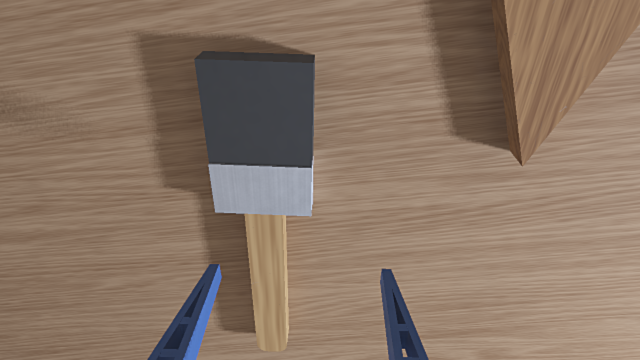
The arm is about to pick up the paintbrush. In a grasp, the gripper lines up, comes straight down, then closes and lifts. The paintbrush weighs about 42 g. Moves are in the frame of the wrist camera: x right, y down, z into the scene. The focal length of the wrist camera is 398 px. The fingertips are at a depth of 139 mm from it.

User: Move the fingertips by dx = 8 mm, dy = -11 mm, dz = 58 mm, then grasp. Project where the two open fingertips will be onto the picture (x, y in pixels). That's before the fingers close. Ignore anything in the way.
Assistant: [266, 221] and [379, 224]

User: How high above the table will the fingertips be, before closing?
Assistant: 6 mm

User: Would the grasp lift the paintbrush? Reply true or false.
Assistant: false

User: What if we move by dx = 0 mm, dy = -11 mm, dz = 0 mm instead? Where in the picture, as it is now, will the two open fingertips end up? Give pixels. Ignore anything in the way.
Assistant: [220, 240] and [380, 245]

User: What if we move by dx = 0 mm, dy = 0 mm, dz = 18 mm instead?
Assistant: [231, 259] and [373, 263]

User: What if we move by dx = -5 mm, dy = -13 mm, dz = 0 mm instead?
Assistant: [206, 234] and [366, 238]

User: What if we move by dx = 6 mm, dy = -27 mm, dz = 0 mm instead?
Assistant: [238, 194] and [398, 198]

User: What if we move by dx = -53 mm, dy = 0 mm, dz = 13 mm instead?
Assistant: [89, 263] and [234, 267]

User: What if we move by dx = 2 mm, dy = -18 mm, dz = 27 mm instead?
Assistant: [241, 212] and [375, 215]
